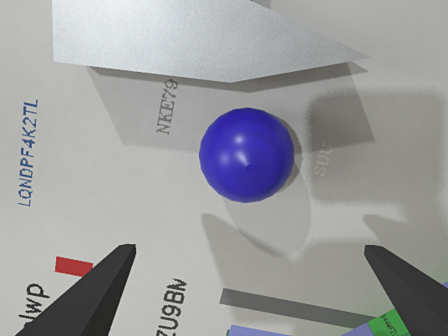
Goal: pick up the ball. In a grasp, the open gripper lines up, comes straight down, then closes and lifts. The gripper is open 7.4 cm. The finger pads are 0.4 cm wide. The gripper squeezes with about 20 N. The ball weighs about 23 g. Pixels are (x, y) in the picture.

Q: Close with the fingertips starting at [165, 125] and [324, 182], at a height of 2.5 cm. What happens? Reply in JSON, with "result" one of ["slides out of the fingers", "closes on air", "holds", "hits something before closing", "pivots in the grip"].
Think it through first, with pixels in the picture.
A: Way in: clear.
The fingers overlap it by 1.7 cm from their tips.
Width at the pads: 4.0 cm
Once gripped, the pads press on it about 10° from head-on.
Weight: about 23 g
Center of mass: [246, 155], 0.1 cm horizontally from the middle of where it's gripped
The pads can hold that.
Answer: {"result": "holds"}
